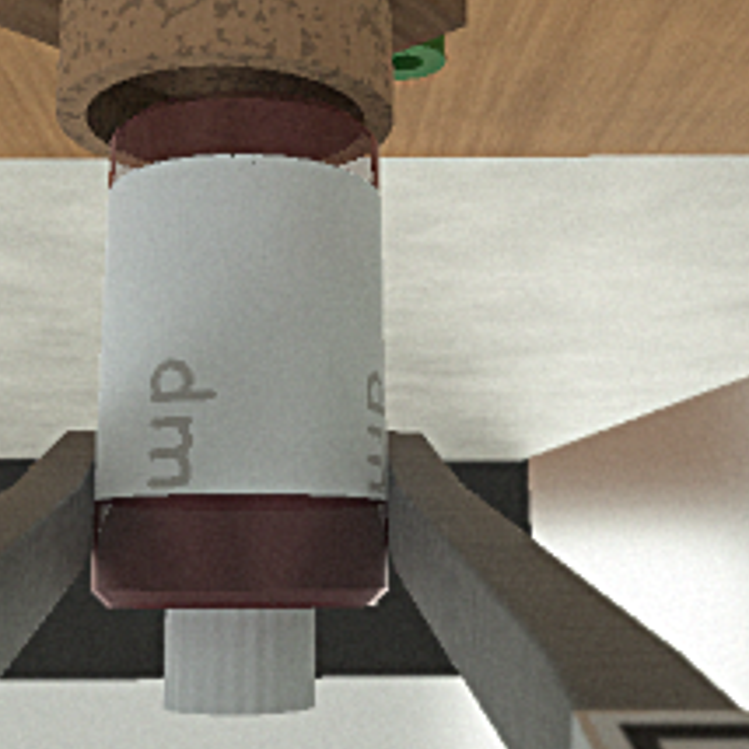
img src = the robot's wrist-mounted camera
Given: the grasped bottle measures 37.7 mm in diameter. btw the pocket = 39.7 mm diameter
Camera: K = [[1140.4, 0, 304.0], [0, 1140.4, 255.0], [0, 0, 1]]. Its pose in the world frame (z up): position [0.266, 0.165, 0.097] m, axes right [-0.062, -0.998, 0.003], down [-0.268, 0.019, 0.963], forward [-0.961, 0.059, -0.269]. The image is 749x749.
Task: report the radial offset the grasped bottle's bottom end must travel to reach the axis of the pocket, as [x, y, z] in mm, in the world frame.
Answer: [-0.6, 2.9, 0.0]
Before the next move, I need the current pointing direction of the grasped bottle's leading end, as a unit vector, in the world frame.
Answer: [0.00, 0.00, -1.00]
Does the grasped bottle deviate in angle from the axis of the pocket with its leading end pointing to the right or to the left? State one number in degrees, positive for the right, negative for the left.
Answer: 0.0
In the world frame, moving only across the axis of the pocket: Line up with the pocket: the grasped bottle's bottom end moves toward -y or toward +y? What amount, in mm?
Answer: 2.9 mm +y
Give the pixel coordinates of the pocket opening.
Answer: (226, 125)
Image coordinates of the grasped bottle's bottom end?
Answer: (245, 138)
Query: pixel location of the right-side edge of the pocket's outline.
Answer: (364, 128)
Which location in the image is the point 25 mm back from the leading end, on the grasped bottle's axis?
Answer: (243, 311)
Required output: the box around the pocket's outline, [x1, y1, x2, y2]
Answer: [85, 65, 364, 171]
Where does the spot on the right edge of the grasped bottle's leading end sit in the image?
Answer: (363, 140)
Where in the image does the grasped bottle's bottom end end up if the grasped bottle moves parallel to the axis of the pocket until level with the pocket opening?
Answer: (246, 122)
